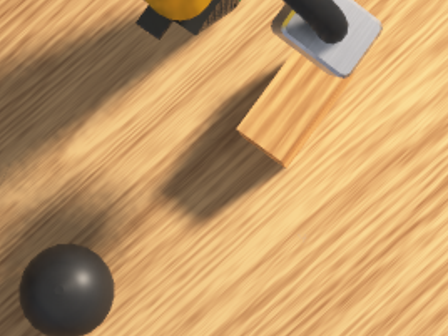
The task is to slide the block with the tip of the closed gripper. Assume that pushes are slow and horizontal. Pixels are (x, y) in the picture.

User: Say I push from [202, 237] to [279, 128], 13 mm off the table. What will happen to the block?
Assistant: It slides along with almost no turn.
